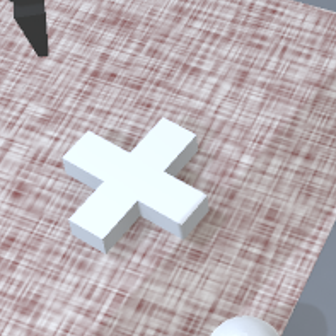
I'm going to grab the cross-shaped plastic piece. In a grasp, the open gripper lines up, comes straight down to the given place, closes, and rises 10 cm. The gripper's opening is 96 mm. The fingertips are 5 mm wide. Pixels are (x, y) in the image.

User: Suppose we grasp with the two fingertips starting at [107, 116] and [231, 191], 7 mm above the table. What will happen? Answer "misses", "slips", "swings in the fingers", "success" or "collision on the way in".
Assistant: success
